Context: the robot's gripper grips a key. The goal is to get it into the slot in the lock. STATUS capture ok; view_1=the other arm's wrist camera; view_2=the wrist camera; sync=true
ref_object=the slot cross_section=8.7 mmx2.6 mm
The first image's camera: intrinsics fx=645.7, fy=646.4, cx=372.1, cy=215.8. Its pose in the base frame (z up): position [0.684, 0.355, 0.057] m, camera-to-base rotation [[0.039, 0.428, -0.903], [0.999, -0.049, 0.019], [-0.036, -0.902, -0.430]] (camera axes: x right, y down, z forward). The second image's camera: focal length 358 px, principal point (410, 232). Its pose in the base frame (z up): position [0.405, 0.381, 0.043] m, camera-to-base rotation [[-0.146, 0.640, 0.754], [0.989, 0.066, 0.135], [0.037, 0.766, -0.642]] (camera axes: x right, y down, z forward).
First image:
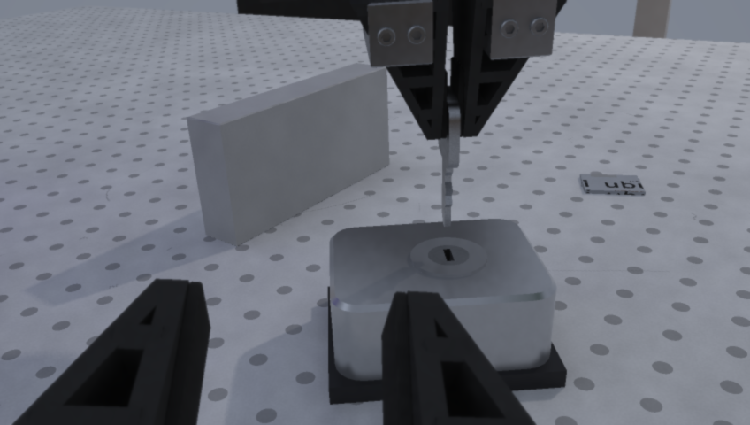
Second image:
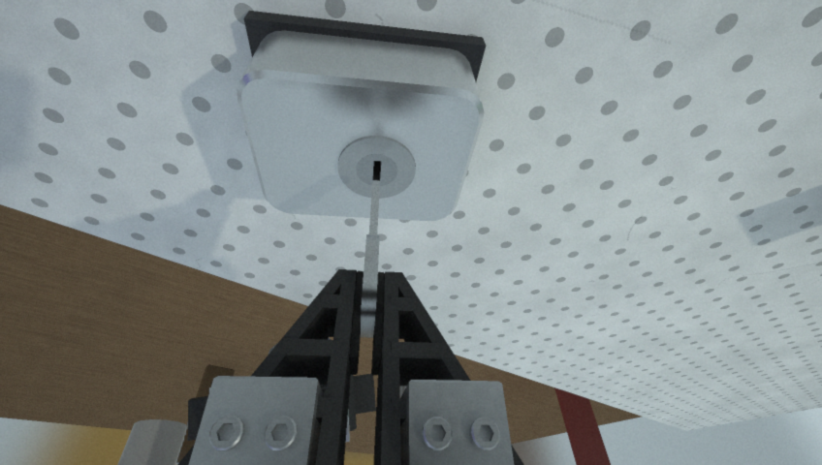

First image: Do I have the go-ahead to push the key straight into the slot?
No. Swing the key's back end 5° to the far side, pivoting on its tip. Move the key 0.8 mm right and 3.5 mm to the near side. Then slide it straight in.
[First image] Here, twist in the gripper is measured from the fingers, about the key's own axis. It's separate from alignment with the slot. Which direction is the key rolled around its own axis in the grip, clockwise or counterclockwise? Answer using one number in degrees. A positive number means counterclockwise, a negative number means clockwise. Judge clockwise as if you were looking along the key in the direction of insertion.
0
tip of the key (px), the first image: (446, 224)
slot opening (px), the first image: (448, 255)
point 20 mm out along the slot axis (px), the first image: (449, 202)
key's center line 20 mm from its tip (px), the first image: (447, 173)
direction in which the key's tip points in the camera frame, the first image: [0.05, 0.86, 0.51]
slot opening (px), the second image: (377, 170)
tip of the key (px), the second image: (376, 182)
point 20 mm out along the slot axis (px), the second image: (375, 212)
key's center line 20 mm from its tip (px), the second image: (373, 234)
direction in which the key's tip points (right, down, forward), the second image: [-0.01, -0.82, 0.57]
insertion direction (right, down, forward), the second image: [-0.04, -0.77, 0.64]
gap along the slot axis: 10.2 mm
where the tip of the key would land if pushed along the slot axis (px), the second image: (377, 162)
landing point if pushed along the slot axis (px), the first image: (446, 250)
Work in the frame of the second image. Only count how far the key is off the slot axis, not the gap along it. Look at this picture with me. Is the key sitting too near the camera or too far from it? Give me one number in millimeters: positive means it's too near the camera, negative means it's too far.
+3.6 mm
